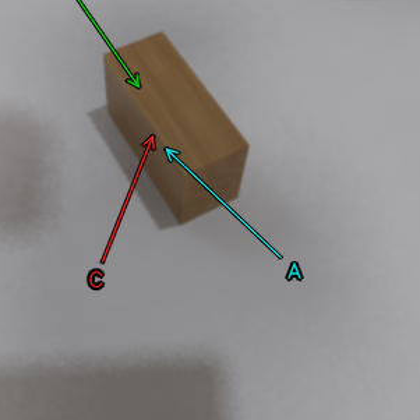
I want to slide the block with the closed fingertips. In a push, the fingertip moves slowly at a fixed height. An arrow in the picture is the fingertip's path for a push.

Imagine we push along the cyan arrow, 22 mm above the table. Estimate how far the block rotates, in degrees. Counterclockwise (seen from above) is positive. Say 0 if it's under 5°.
-23
